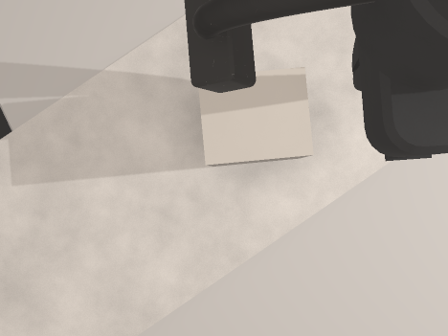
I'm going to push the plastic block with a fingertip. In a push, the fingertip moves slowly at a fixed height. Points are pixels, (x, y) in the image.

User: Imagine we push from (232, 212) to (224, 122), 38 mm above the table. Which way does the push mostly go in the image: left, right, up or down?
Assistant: up

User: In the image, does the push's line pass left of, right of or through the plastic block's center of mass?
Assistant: Left of it

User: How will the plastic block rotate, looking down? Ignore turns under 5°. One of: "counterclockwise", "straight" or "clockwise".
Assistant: clockwise
